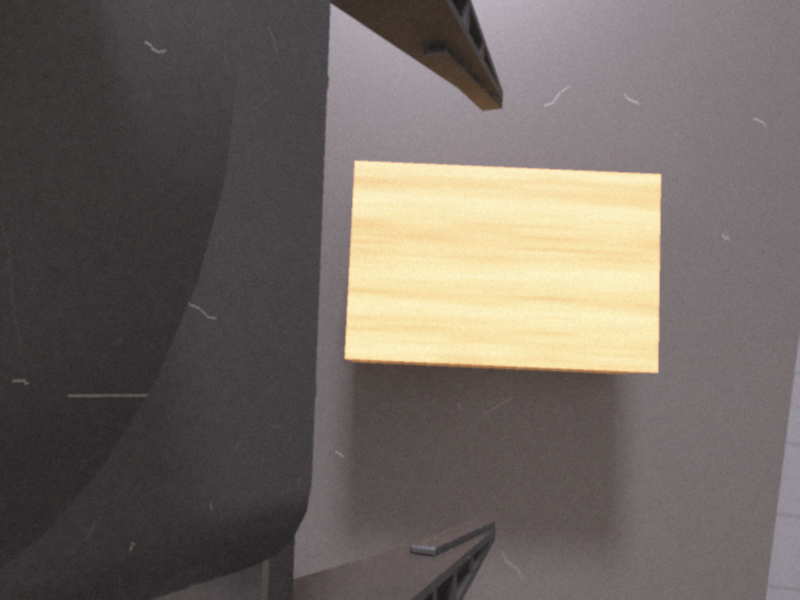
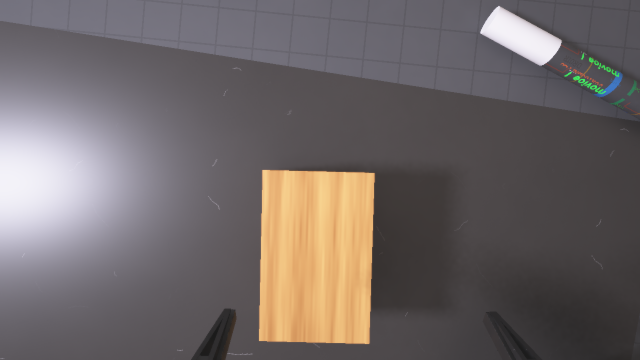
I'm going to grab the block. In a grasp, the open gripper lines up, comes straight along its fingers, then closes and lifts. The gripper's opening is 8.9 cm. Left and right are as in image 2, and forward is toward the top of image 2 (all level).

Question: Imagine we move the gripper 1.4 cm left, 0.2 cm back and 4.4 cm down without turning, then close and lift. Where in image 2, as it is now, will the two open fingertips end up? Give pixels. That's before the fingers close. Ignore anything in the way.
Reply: [230, 279] and [412, 281]

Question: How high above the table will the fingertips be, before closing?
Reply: 4.4 cm

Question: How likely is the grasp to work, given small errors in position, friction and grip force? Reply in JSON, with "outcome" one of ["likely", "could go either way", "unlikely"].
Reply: {"outcome": "could go either way"}

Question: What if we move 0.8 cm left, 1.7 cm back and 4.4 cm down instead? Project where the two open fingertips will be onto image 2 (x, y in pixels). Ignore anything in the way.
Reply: [242, 310] and [424, 312]

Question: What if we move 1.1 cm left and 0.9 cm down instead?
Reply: [214, 304] and [445, 306]
